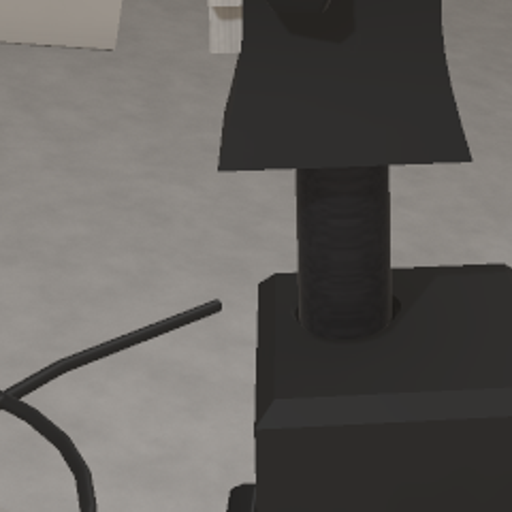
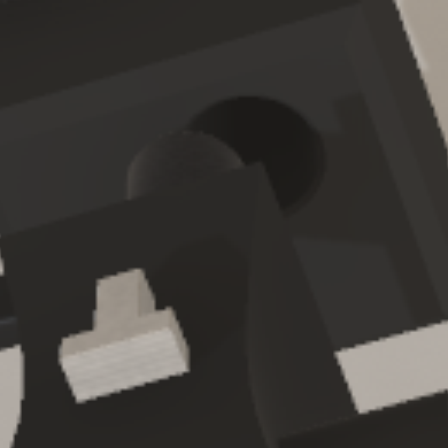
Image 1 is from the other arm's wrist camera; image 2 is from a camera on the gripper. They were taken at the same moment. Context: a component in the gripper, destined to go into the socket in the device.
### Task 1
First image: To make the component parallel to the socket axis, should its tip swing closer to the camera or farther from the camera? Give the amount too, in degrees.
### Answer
0.2° farther

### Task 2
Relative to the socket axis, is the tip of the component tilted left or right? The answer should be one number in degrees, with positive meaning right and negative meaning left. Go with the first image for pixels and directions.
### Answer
0.0

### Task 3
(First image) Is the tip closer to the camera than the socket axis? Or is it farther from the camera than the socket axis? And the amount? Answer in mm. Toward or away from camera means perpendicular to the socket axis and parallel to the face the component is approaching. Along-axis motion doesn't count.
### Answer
5.1 mm closer
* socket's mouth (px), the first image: (345, 307)
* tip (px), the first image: (345, 320)
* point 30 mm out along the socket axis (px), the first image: (340, 35)
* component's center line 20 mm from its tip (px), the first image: (341, 134)
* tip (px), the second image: (187, 182)
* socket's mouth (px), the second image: (249, 160)
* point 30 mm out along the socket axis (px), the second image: (253, 409)
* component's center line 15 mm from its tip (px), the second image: (185, 298)
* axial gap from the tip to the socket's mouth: 0.9 mm
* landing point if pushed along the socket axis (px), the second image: (187, 176)
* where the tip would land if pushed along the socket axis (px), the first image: (345, 328)
